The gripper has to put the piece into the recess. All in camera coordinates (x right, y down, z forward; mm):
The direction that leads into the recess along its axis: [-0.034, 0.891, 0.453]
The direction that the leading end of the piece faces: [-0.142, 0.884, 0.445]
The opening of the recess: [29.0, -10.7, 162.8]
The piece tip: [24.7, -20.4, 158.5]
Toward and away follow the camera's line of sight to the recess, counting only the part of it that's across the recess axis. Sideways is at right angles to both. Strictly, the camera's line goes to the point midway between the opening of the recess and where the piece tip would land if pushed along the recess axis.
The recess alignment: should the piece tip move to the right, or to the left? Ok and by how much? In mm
Right, 5 mm
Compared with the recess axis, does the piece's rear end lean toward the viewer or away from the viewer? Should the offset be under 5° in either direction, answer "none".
none
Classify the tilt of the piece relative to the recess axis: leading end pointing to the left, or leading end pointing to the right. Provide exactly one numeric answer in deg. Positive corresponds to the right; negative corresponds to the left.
-6.1
